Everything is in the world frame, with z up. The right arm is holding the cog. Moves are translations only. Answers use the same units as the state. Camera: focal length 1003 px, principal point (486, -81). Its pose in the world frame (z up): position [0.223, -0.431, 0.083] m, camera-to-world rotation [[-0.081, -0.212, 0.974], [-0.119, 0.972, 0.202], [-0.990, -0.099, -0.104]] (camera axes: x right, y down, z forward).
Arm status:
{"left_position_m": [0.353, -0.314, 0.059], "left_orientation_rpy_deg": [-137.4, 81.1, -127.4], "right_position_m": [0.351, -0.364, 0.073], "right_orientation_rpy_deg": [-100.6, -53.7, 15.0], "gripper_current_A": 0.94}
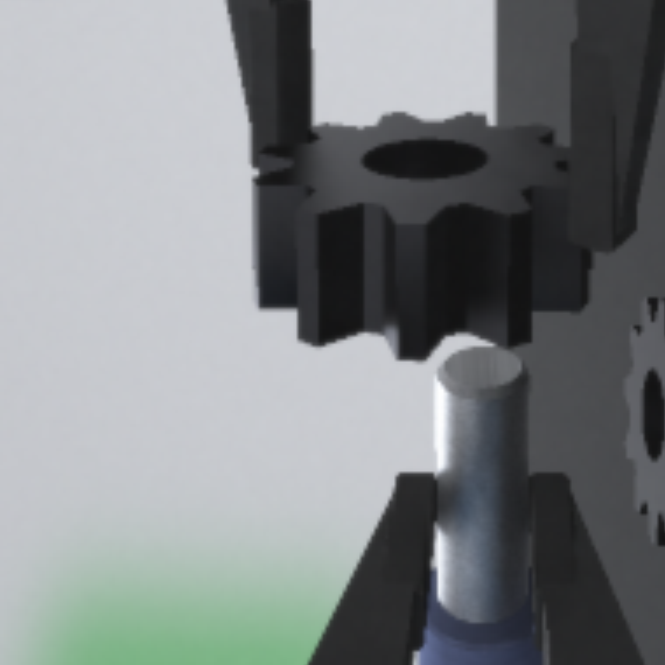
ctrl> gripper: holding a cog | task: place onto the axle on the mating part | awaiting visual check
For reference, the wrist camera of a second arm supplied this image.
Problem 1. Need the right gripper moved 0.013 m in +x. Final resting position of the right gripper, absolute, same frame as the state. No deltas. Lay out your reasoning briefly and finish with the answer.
Now at [0.351, -0.364, 0.073]
Move by [0.013, 0.000, 0.000]
x: 0.351 + 0.013 = 0.364
y: -0.364 + 0.000 = -0.364
z: 0.073 + 0.000 = 0.073
Answer: [0.364, -0.364, 0.073]
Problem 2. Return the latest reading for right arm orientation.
[-100.6, -53.7, 15.0]
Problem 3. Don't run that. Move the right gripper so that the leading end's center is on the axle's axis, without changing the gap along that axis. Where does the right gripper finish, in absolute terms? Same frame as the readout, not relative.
[0.360, -0.364, 0.064]
